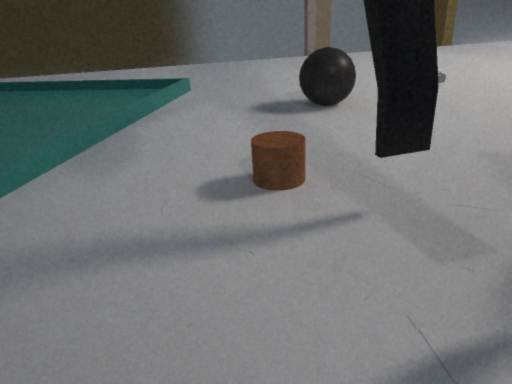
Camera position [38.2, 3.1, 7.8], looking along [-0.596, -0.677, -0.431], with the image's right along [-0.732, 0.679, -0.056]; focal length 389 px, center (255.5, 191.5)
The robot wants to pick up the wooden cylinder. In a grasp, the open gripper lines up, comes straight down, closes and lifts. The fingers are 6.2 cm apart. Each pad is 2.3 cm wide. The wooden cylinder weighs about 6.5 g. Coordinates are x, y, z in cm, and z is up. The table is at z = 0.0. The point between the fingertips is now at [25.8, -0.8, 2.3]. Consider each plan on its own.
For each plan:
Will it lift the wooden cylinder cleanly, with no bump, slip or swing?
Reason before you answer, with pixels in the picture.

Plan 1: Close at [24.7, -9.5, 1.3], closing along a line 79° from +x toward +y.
Open fingertips: [255, 134] and [330, 166]
Their height above the table: 1.3 cm
Way in: clear.
The fingers overlap it by 0.8 cm from their tips.
Width at the pads: 2.5 cm
Once gripped, the pads press on it head-on.
Weight: about 6.5 g
Center of mass: [278, 159], 0.5 cm horizontally from the middle of where it's gripped
The pads can hold that.
Answer: Yes.

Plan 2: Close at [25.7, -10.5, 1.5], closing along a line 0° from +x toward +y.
Open fingertips: [210, 163] and [301, 130]
Their height above the table: 1.5 cm
Way in: clear.
The fingers overlap it by 0.6 cm from their tips.
Width at the pads: 2.4 cm
Once gripped, the pads press on it about 10° from head-on.
Weight: about 6.5 g
Center of mass: [278, 159], 0.7 cm horizontally from the middle of where it's gripped
The pads can hold that.
Answer: Yes.

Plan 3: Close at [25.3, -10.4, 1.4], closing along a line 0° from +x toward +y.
Open fingertips: [219, 165] and [307, 132]
Their height above the table: 1.4 cm
Way in: clear.
The fingers overlap it by 0.7 cm from their tips.
Width at the pads: 2.4 cm
Once gripped, the pads press on it head-on.
Weight: about 6.5 g
Center of mass: [278, 159], 0.6 cm horizontally from the middle of where it's gripped
The pads can hold that.
Answer: Yes.
